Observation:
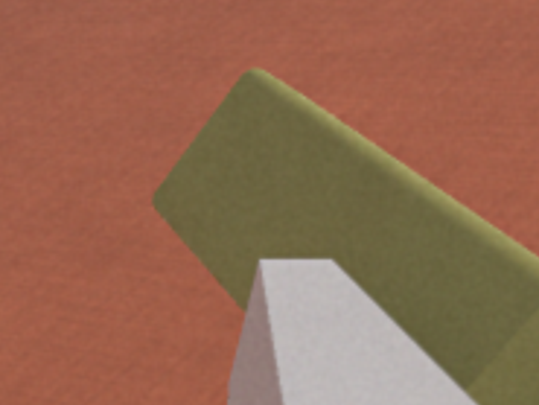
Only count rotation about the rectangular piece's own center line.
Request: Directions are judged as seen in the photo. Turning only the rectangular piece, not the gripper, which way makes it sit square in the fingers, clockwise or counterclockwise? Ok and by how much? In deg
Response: counterclockwise, 30°
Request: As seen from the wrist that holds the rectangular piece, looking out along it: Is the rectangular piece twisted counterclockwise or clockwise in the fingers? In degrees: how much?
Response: clockwise, 30°
